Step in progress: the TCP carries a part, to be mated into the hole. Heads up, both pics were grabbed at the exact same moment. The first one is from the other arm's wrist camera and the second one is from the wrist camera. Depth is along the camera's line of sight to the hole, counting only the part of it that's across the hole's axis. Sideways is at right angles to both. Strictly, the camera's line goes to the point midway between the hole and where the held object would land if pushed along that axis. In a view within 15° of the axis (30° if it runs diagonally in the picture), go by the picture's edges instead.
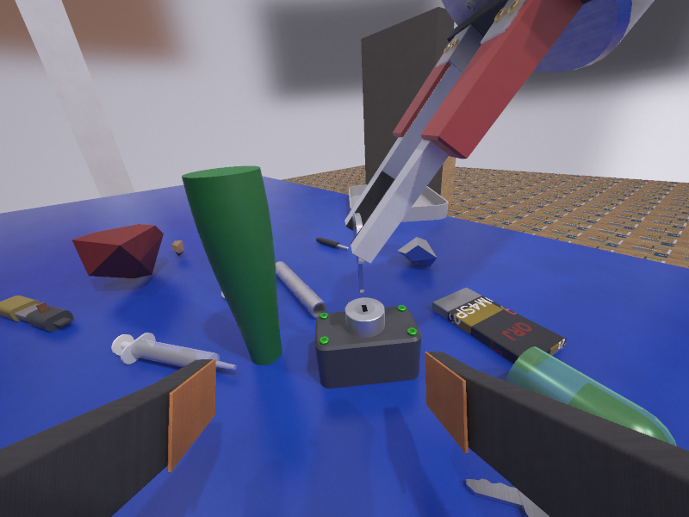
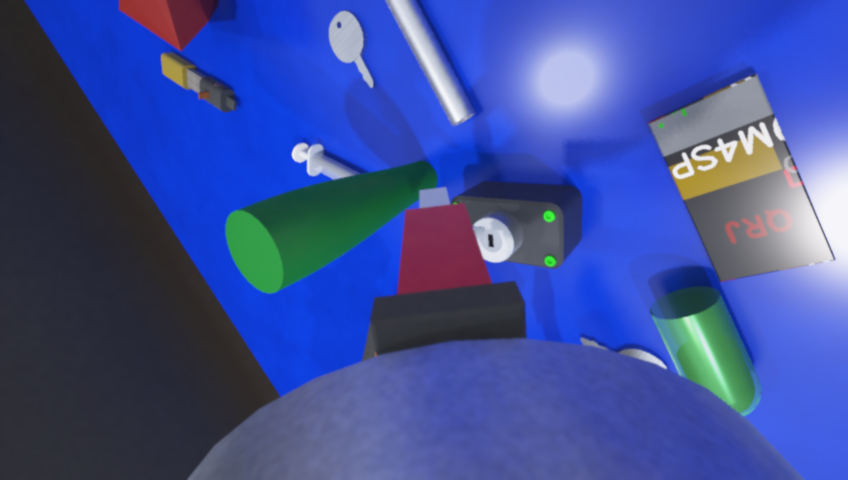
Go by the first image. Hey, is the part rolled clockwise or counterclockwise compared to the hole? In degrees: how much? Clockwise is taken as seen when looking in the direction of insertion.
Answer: 0 degrees
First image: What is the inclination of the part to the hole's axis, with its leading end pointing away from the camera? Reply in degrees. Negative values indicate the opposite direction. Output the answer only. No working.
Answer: -4
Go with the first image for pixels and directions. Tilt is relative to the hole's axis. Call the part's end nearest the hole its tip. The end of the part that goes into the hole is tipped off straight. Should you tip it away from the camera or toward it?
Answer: away
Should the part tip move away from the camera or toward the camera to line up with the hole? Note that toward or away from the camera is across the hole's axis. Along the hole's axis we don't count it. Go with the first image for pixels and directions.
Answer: toward
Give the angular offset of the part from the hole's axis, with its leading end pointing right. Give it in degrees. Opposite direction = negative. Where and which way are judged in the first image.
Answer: 1
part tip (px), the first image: (361, 291)
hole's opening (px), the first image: (364, 308)
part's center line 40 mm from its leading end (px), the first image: (357, 226)
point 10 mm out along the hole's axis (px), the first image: (363, 293)
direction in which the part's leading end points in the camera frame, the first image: [0.08, 0.93, 0.36]
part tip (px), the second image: (482, 228)
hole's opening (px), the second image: (490, 240)
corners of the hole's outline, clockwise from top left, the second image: (487, 233), (493, 234), (494, 247), (488, 246)
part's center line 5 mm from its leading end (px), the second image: (477, 231)
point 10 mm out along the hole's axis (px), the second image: (480, 248)
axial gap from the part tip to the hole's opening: 6 mm
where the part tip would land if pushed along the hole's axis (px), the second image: (488, 223)
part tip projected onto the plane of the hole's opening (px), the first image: (362, 300)
